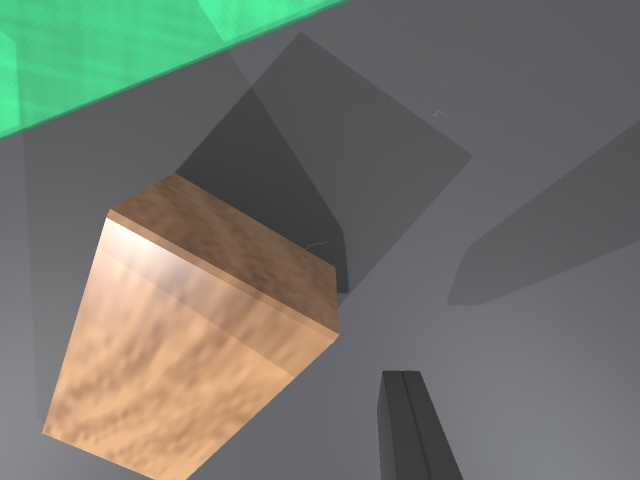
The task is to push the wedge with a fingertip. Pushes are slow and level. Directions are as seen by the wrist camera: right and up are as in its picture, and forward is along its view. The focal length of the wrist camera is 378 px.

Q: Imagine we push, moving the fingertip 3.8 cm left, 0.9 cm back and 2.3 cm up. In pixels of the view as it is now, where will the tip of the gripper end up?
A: (245, 306)

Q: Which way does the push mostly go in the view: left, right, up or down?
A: left

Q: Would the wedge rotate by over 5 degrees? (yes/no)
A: yes

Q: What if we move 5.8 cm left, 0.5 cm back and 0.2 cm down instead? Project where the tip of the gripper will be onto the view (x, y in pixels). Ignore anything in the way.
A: (168, 399)

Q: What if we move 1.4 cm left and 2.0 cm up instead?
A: (344, 310)

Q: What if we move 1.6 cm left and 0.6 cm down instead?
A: (336, 408)

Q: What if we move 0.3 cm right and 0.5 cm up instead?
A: (409, 365)
